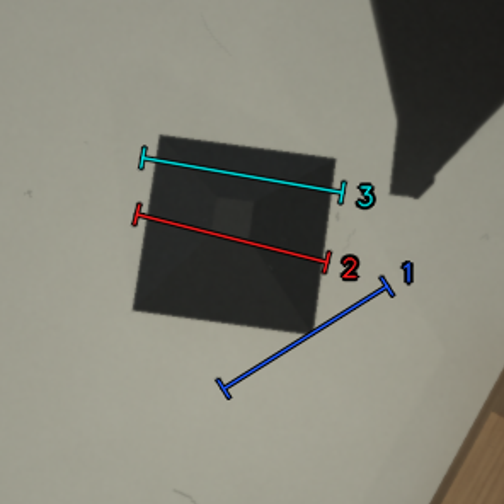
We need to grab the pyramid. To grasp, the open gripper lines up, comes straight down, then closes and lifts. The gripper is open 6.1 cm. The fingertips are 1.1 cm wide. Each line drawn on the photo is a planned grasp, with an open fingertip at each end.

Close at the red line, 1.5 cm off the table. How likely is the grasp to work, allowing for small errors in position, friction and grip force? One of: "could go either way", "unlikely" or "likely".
unlikely
